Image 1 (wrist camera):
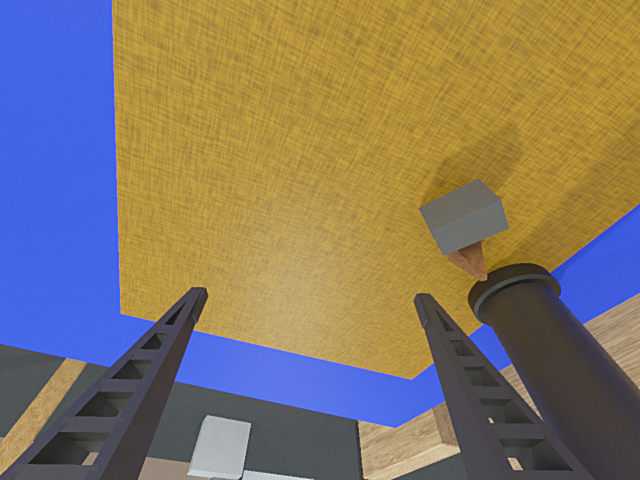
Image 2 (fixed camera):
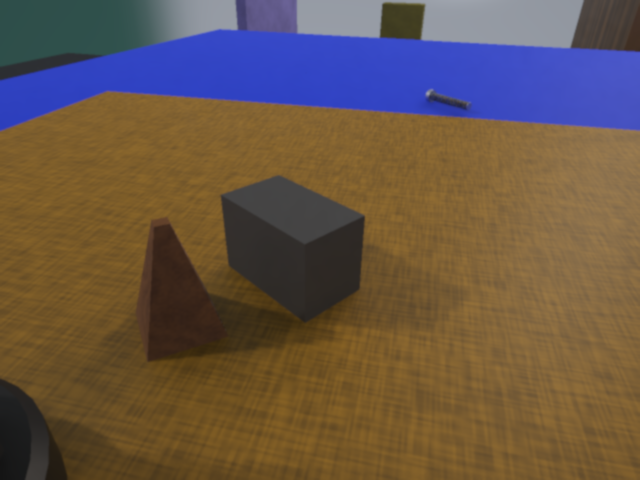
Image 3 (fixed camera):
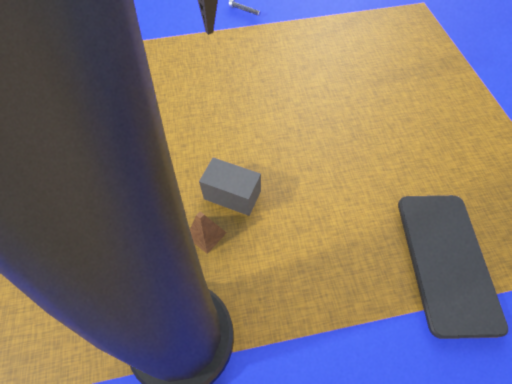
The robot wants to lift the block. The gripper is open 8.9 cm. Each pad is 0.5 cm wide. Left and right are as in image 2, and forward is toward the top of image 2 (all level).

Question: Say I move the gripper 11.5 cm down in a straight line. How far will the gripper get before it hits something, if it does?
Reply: All the way
